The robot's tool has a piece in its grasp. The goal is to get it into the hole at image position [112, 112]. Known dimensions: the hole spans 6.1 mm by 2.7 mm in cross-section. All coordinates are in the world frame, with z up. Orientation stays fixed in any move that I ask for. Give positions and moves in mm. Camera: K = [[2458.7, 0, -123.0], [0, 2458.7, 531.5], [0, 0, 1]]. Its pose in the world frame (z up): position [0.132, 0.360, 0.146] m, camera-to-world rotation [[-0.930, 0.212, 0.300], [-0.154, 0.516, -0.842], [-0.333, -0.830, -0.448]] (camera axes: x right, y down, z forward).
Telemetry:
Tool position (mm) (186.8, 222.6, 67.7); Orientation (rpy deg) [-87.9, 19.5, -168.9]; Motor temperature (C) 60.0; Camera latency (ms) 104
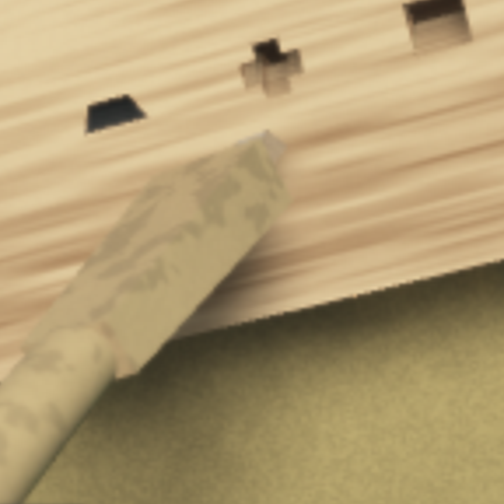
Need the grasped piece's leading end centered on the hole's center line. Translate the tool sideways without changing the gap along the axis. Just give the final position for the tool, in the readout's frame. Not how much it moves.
(198.9, 222.6, 73.1)
